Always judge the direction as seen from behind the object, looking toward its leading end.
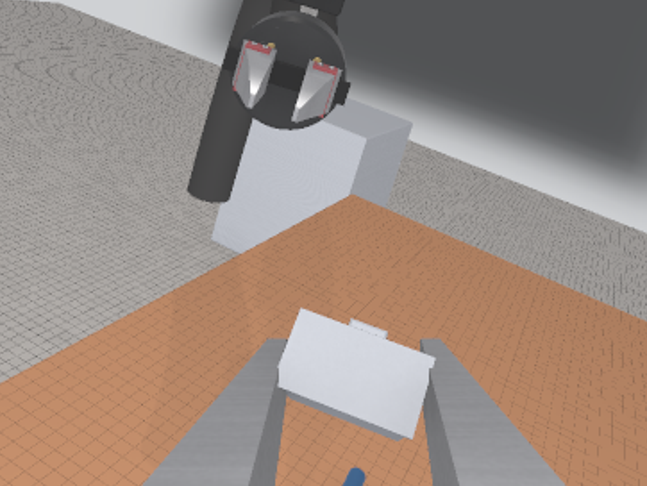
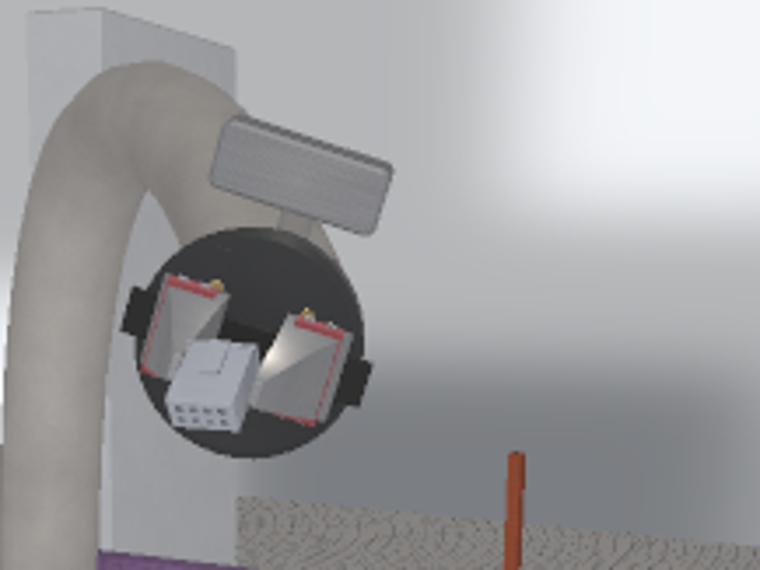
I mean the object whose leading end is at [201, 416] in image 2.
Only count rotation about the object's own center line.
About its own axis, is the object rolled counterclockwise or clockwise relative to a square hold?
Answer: Clockwise

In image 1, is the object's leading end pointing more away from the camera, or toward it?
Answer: Away
